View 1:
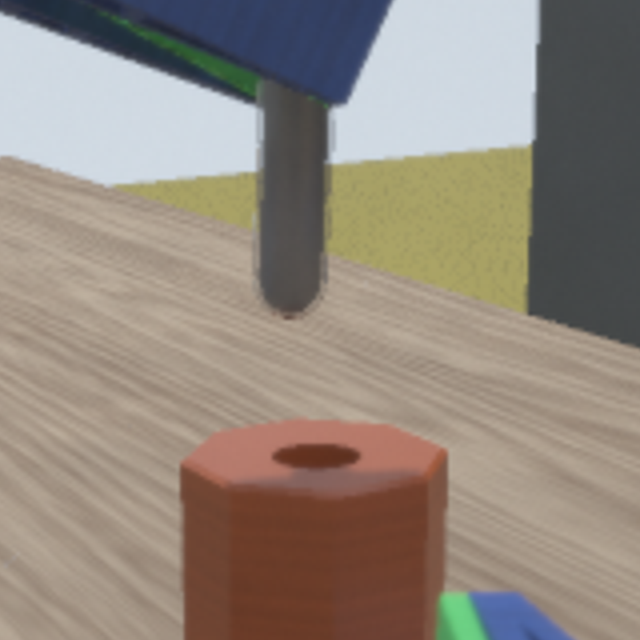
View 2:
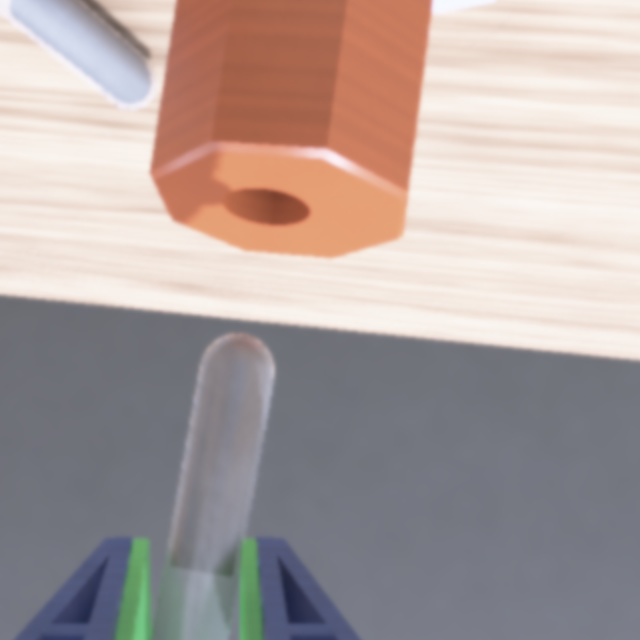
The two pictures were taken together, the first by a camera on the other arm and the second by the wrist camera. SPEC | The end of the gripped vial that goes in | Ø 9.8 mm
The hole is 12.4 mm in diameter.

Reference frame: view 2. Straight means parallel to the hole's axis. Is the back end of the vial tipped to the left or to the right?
left
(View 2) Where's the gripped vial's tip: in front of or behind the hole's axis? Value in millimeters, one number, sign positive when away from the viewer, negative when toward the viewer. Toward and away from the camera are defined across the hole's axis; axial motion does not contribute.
-4
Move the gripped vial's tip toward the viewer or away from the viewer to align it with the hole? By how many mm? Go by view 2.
4 mm away
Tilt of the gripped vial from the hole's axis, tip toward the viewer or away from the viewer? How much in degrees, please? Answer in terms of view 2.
2 degrees toward
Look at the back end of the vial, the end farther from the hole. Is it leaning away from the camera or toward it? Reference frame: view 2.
Away
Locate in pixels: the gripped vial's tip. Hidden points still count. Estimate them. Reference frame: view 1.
(288, 318)
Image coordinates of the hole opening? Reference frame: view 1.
(316, 456)
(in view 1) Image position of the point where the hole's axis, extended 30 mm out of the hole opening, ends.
(317, 237)
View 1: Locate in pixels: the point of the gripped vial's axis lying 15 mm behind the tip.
(292, 205)
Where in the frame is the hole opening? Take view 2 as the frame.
(266, 207)
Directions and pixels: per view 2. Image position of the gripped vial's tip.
(243, 336)
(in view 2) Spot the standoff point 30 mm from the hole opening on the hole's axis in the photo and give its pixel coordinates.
(235, 419)
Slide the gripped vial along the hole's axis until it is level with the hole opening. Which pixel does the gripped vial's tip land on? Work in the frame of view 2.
(264, 194)
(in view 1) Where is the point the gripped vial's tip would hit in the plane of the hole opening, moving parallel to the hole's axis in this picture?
(288, 460)
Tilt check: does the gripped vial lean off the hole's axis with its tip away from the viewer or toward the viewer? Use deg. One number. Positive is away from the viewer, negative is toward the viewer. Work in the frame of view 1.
1
